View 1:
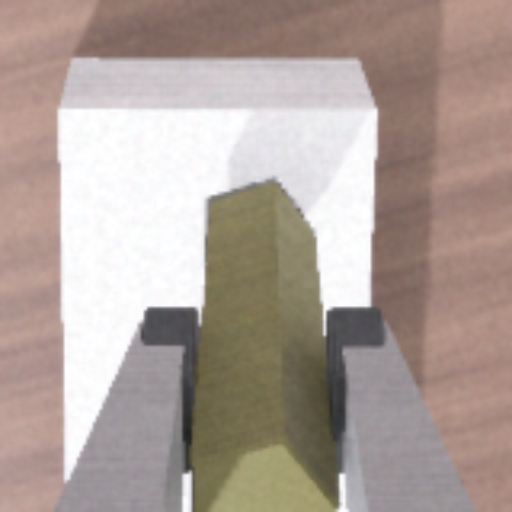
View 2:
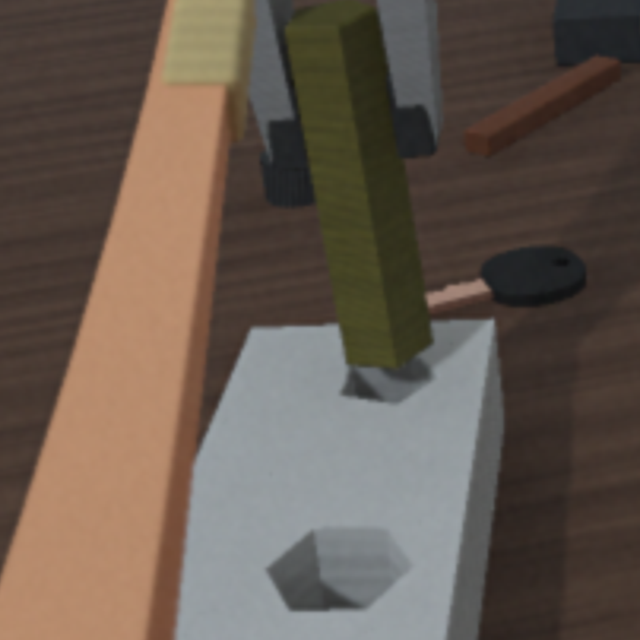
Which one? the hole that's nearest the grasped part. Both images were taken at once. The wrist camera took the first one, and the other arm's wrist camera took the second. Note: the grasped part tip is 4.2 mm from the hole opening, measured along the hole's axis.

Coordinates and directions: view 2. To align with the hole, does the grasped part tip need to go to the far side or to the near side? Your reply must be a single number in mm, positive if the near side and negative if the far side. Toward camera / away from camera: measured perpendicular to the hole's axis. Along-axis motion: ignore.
2

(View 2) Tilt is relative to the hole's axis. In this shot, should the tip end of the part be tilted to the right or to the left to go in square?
It should be tilted to the left.

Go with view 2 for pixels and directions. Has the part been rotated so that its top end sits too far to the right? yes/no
no

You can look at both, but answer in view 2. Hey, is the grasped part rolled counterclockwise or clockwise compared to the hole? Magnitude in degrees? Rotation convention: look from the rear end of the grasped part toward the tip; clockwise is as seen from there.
1 deg counterclockwise

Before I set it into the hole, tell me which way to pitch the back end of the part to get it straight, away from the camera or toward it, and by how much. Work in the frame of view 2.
Toward the camera by 2°

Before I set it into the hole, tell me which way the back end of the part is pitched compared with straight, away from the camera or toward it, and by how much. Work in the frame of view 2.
Away from the camera by 2°

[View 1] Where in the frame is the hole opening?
(255,232)

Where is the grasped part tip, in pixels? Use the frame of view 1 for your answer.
(257,231)

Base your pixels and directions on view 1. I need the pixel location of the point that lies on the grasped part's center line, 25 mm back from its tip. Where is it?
(257,319)

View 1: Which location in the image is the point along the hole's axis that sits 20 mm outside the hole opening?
(262,300)

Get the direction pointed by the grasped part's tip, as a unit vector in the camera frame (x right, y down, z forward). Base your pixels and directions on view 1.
[0.04, -0.23, 0.97]

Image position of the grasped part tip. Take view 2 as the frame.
(387,350)

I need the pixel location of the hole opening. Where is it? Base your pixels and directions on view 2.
(387,377)

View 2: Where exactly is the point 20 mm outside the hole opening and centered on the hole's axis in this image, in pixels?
(375,274)

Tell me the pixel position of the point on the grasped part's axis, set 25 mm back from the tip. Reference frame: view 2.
(365,220)

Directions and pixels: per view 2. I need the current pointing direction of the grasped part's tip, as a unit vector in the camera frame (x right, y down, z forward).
[0.14, 0.94, 0.31]

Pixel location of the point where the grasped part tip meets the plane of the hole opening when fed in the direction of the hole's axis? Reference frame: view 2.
(390,370)

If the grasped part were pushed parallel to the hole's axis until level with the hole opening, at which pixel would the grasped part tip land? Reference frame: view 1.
(256,218)

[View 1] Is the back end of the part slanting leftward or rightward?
It slants leftward.
